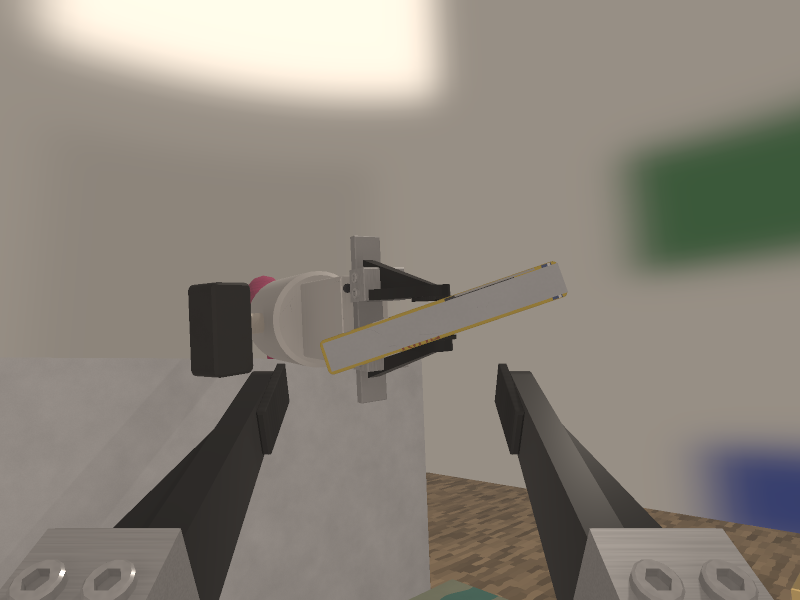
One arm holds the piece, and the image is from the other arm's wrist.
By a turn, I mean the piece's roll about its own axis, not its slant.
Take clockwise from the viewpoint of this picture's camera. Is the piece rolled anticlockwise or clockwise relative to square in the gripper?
anticlockwise

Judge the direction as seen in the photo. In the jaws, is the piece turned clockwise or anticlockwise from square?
anticlockwise

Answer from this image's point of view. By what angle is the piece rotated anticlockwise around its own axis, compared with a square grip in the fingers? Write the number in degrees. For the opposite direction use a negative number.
+16

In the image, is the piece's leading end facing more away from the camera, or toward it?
toward
